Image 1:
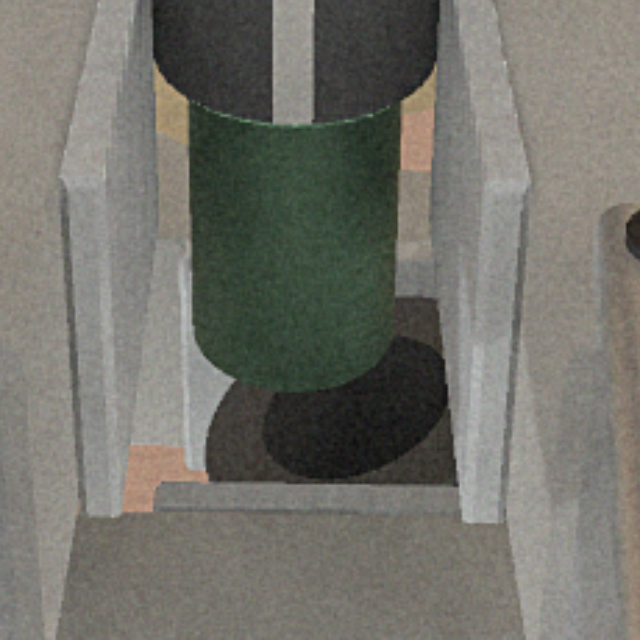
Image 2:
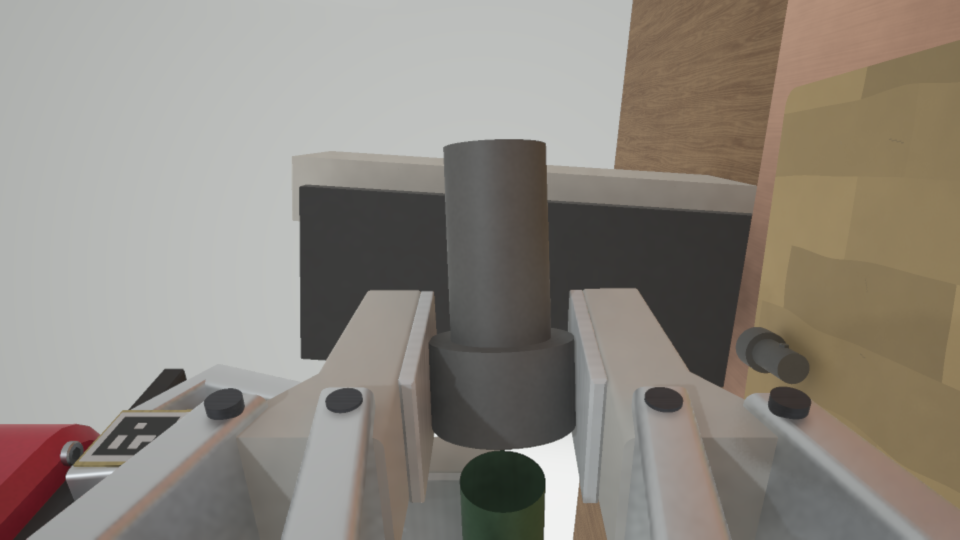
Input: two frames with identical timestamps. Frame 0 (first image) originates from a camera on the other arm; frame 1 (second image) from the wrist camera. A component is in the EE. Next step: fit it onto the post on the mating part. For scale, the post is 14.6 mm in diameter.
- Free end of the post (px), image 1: (293, 322)
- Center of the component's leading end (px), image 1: (355, 404)
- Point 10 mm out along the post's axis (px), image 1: (292, 428)
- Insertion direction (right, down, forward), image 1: [0.00, -0.90, -0.43]
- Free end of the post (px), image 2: (502, 479)
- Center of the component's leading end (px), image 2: (503, 424)
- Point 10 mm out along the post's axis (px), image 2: (502, 431)
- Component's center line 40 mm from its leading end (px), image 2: (495, 187)
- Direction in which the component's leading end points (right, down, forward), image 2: [0.04, 1.00, 0.08]
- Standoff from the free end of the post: 8 mm
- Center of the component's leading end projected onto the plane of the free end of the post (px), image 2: (504, 460)
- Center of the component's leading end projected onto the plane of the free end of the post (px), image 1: (358, 321)

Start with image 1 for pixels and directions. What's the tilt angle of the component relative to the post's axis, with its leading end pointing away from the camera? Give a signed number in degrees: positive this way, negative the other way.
1

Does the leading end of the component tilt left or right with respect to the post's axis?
Left

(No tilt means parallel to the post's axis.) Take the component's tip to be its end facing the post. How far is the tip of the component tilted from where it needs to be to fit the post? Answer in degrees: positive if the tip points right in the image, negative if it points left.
-20°

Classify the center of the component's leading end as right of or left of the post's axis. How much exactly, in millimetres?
Right, 5 mm

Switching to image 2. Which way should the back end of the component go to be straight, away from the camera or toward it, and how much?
Toward the camera, 20 degrees.

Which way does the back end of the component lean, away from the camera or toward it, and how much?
Away from the camera, 20 degrees.

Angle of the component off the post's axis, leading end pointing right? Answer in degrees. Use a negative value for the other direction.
1

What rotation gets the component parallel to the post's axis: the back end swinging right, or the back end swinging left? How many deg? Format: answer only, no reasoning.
Right, 1 degree
